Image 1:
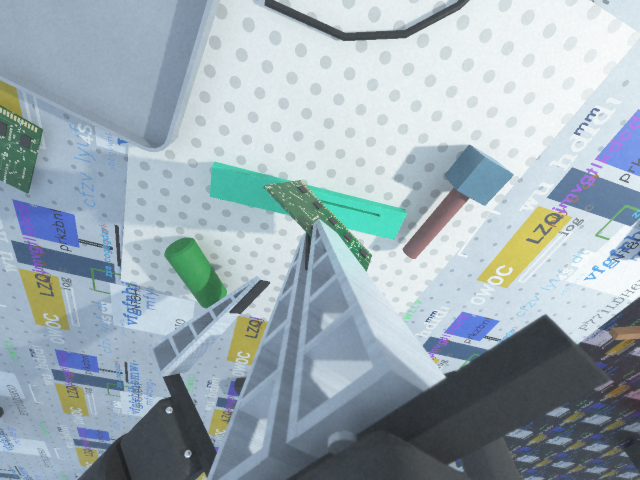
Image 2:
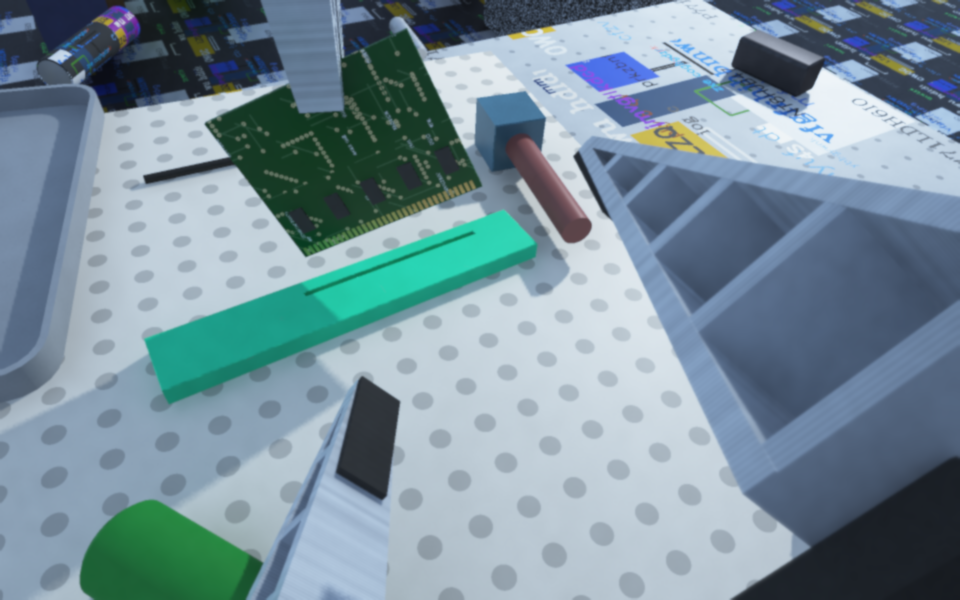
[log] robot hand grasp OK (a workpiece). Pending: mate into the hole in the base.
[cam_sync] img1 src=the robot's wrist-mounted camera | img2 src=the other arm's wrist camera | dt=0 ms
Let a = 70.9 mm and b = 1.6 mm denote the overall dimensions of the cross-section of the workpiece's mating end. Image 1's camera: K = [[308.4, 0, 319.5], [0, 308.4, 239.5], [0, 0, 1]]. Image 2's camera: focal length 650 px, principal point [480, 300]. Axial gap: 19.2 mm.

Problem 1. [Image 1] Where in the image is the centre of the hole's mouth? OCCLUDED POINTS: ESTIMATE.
[334, 204]

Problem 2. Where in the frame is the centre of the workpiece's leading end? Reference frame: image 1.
[335, 218]

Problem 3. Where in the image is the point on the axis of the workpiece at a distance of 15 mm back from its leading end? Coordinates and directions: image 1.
[330, 221]

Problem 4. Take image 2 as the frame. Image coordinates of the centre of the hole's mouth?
[394, 261]

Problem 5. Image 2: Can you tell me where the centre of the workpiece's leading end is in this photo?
[391, 222]

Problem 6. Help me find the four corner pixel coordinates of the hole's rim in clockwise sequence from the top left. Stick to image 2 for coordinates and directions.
[306, 291], [470, 231], [472, 234], [308, 294]

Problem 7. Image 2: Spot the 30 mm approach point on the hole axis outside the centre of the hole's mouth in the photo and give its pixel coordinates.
[390, 198]

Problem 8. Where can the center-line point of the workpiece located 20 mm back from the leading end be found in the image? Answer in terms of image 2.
[364, 177]

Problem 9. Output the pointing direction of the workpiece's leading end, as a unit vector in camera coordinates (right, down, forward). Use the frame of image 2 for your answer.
[0.38, 0.68, 0.62]

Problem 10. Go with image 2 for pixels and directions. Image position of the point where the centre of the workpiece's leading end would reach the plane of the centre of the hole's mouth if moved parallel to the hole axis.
[394, 261]

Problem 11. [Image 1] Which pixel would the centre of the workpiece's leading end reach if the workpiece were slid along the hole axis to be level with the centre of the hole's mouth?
[334, 204]

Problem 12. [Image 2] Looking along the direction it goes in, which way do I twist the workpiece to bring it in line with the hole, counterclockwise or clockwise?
Twist it 26.5° counterclockwise.

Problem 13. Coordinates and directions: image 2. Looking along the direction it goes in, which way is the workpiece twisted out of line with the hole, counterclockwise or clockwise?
It's twisted 26.5° clockwise out of line.

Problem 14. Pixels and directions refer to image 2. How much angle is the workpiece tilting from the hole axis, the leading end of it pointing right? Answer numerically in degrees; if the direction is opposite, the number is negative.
24.5

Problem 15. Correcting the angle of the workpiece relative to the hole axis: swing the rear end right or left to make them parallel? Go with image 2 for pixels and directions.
right

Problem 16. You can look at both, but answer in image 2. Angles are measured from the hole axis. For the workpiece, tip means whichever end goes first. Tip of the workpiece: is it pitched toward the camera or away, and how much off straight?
Toward, 7.7°
